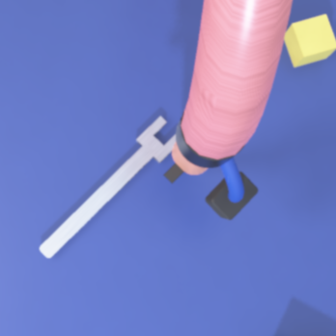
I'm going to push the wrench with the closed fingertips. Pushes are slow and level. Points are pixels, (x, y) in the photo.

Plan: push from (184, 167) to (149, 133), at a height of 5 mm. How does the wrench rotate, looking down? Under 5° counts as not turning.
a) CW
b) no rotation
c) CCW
c
